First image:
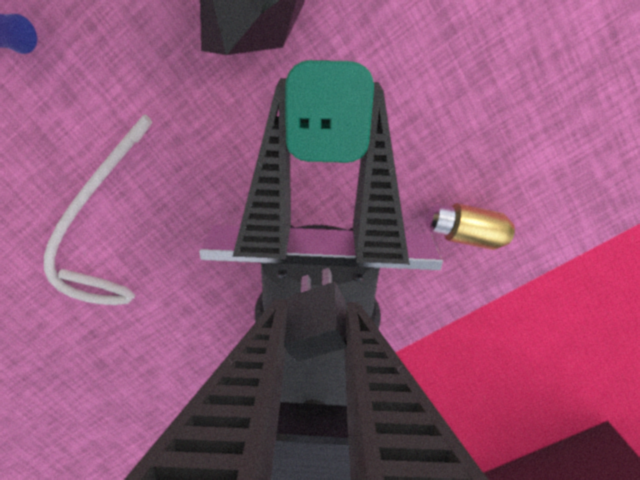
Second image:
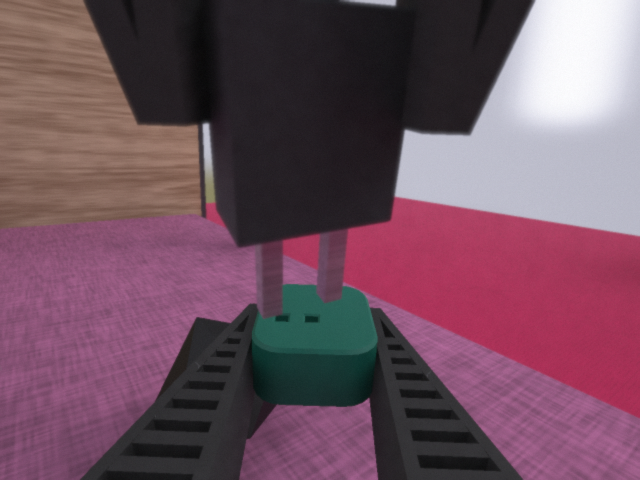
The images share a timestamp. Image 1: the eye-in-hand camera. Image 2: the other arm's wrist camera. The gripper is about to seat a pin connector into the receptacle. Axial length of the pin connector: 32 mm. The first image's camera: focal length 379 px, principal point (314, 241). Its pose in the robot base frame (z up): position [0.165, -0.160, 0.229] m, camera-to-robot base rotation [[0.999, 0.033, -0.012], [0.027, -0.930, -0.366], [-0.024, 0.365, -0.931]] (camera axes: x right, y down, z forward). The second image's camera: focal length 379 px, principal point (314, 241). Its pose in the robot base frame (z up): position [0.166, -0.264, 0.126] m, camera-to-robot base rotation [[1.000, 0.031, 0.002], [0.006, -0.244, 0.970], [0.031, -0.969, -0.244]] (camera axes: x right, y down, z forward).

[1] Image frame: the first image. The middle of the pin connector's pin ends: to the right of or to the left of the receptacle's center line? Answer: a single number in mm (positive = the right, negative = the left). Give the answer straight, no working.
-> 4

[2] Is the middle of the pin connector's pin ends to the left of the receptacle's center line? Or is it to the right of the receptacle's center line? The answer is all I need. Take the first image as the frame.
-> right

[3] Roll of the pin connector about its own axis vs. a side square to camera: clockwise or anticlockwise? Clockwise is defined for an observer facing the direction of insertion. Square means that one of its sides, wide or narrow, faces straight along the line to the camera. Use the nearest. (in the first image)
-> anticlockwise

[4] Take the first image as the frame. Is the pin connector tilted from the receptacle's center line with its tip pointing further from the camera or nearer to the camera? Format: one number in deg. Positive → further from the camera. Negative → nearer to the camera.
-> -9

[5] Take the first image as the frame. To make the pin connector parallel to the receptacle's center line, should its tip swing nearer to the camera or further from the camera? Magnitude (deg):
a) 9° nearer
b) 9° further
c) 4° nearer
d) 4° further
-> b

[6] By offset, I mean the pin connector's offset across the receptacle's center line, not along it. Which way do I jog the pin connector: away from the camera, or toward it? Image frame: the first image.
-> toward

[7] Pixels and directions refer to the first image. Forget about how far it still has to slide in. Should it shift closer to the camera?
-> Yes

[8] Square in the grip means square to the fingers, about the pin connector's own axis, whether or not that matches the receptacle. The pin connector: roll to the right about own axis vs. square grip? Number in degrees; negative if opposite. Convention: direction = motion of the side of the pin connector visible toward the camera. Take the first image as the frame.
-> -26

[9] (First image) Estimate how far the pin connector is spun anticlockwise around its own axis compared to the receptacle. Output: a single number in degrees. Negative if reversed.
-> 26

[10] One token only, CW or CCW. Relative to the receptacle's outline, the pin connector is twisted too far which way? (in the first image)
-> CCW

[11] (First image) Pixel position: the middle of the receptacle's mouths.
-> (314, 123)

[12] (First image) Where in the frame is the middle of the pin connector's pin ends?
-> (316, 274)

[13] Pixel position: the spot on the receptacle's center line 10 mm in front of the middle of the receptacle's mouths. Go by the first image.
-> (314, 128)

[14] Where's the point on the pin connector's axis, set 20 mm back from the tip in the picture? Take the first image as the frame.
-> (315, 316)

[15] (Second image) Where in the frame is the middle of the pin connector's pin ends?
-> (300, 303)

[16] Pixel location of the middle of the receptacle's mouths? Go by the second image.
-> (296, 317)

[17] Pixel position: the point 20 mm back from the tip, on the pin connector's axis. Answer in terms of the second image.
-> (305, 141)

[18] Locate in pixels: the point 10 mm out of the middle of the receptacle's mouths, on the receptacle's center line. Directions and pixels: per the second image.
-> (297, 283)

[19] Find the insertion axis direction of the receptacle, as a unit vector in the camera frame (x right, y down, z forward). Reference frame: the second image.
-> [-0.03, 0.94, 0.33]

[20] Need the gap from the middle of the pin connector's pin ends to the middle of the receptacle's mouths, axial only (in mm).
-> 30

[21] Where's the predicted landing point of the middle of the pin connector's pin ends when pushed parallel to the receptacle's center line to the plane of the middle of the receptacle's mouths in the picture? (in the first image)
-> (317, 237)

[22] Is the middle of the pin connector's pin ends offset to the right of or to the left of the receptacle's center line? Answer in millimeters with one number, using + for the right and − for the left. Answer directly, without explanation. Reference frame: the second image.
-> 1

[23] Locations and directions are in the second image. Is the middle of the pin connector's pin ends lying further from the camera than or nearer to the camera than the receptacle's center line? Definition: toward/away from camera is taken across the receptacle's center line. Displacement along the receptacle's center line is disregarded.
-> nearer

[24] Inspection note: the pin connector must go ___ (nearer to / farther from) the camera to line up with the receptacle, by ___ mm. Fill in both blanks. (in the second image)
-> Farther from, 47 mm
